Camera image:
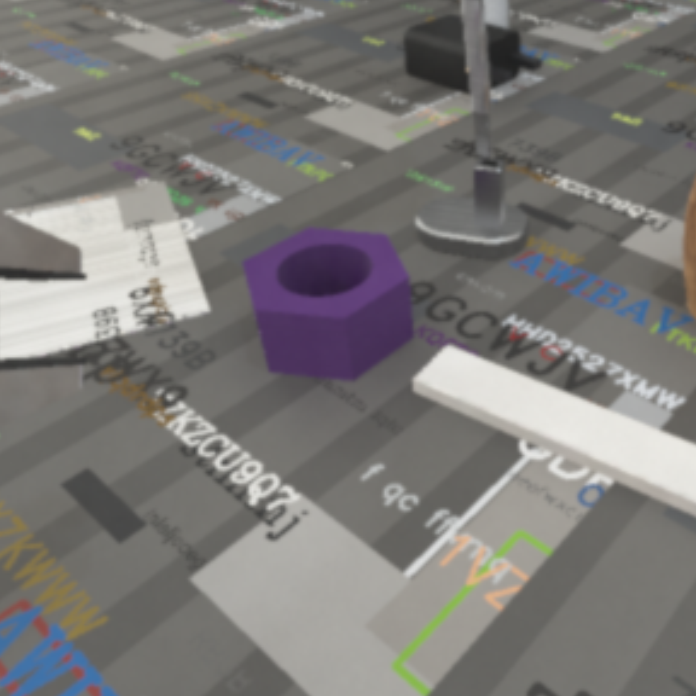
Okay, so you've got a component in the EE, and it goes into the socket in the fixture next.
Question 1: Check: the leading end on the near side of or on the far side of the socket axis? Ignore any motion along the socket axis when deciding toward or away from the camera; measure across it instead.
far side

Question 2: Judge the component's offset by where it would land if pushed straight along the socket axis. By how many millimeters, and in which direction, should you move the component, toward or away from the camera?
3.7 mm toward the camera

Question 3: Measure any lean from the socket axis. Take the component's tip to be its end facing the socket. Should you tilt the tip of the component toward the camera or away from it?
toward

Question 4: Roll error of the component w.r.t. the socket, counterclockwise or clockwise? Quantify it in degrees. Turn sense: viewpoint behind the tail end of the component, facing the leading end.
Unclear from this view: somewhere between 54 deg clockwise and 17 deg counterclockwise. A closer look or another angle would help.
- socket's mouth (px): (489, 163)
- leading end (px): (485, 153)
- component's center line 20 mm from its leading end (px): (480, 93)
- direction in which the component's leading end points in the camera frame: [0.06, 0.70, 0.71]
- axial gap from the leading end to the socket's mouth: 1.4 mm
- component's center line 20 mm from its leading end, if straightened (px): (486, 89)
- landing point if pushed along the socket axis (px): (485, 157)
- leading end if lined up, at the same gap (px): (489, 159)
